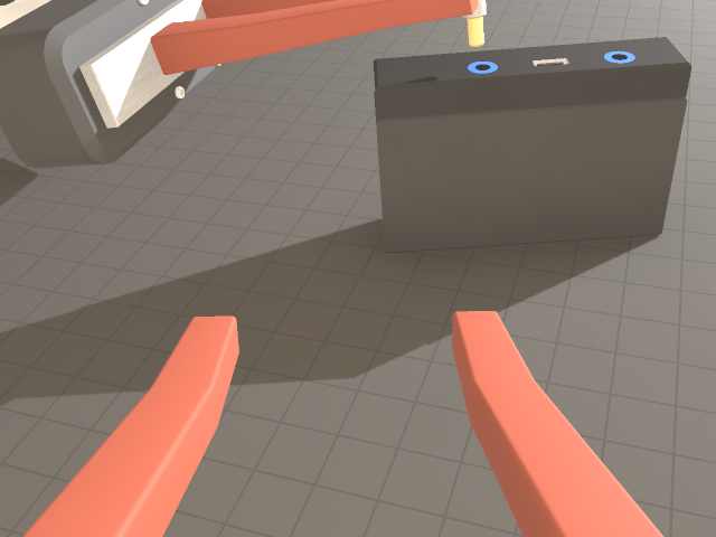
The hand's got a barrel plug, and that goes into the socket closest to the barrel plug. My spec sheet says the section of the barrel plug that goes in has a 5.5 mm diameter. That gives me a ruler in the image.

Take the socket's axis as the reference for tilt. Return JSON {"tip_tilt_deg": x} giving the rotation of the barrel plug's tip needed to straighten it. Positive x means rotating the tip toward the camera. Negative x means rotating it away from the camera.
{"tip_tilt_deg": -10}
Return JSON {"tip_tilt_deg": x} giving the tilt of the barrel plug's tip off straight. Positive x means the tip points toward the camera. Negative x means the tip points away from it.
{"tip_tilt_deg": 10}
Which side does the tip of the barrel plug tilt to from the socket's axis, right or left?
Right
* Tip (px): [476, 45]
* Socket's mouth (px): [482, 67]
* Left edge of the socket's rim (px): [474, 67]
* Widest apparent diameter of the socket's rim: 16 px
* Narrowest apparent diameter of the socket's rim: 6 px
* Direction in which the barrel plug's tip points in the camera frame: [0.14, 0.88, 0.44]
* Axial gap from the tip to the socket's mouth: 8 mm
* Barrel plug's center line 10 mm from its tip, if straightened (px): [477, 18]
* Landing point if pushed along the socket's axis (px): [476, 67]
